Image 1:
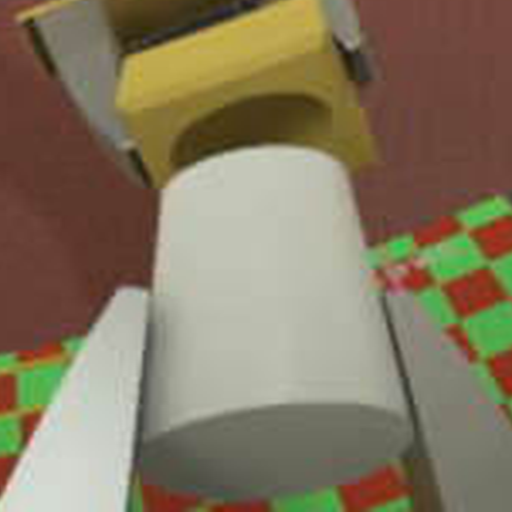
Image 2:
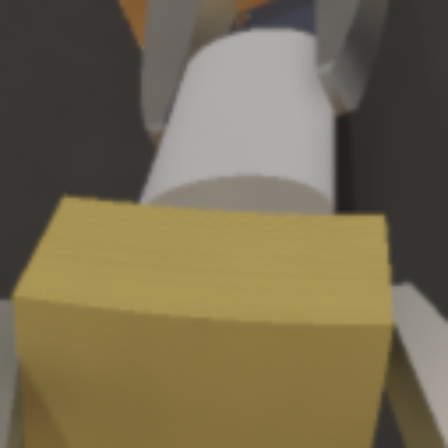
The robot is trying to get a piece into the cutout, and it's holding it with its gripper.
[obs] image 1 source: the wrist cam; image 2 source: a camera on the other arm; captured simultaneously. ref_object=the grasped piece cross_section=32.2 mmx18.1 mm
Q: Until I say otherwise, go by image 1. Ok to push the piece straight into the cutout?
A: No. Roll the piece 11.8 degrees counterclockwise, as seen from its tail end. Then slide it straight in.
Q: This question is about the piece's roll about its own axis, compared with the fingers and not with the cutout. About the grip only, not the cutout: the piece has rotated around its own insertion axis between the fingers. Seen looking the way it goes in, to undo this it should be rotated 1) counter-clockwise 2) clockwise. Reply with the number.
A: 2
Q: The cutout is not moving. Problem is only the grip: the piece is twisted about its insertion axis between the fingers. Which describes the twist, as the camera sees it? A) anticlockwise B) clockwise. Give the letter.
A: A
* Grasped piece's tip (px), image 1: (254, 191)
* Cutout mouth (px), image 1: (251, 140)
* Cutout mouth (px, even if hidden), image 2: (217, 293)
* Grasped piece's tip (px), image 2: (232, 223)
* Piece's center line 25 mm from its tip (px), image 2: (245, 150)
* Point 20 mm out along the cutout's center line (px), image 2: (231, 220)
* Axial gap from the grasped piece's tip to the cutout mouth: 19.3 mm
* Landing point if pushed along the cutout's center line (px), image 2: (218, 293)
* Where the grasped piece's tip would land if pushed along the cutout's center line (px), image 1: (250, 140)
